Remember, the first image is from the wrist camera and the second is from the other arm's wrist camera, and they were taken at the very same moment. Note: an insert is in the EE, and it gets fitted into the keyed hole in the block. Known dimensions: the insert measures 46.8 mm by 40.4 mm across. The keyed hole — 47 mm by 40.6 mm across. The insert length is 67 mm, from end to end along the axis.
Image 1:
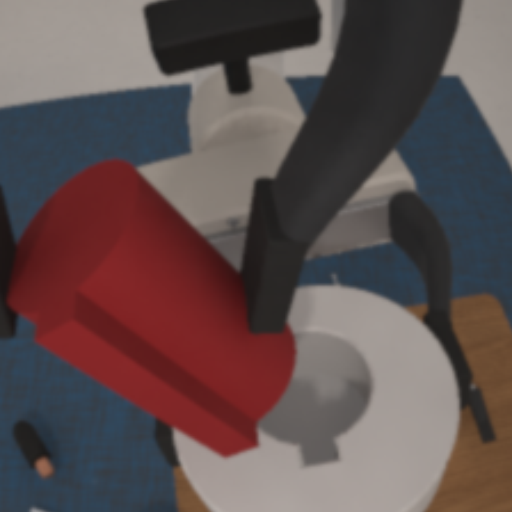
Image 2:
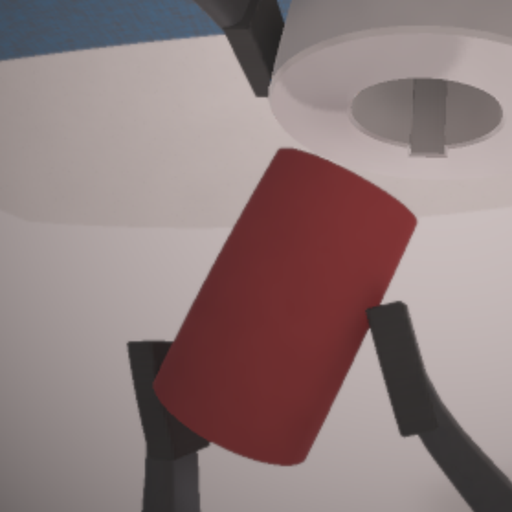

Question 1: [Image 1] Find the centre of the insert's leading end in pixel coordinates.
[233, 368]
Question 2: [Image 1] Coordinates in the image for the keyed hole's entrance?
[307, 383]
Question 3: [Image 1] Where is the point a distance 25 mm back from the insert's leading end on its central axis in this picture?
[181, 326]
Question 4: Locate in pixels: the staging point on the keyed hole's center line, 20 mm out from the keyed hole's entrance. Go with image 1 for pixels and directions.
[301, 348]
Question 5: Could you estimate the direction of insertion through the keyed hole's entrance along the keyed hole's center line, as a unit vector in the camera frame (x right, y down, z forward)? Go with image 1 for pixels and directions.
[0.29, 0.59, 0.75]
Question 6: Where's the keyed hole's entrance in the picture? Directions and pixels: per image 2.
[426, 119]
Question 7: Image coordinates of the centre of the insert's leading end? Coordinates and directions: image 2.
[345, 190]
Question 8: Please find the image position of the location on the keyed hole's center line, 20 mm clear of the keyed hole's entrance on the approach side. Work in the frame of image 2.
[423, 191]
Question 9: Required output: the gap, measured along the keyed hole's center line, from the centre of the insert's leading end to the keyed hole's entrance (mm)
20.2
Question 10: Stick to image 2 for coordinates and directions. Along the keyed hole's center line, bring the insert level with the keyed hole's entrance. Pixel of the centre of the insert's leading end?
[353, 120]
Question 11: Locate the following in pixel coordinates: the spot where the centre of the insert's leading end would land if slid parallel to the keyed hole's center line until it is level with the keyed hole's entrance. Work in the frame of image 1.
[245, 401]
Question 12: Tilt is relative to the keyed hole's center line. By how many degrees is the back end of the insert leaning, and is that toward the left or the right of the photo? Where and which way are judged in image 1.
20.6°, toward the left.
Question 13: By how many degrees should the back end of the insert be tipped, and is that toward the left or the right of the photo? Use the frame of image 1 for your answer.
20.6°, toward the right.
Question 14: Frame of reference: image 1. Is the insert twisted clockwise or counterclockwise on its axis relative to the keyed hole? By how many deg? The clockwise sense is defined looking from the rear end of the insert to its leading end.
0.0°
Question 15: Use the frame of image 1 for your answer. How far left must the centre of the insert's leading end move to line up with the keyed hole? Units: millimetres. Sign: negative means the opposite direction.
-20.1
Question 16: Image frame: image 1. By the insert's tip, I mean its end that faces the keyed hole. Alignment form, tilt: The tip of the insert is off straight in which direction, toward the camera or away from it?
The tip is off straight by 3.4° toward the camera.
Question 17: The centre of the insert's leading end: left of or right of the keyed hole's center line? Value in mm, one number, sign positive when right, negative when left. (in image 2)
-19.5
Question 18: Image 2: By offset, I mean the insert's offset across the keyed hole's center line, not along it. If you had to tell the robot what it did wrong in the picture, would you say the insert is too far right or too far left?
I'd say it's too far left.
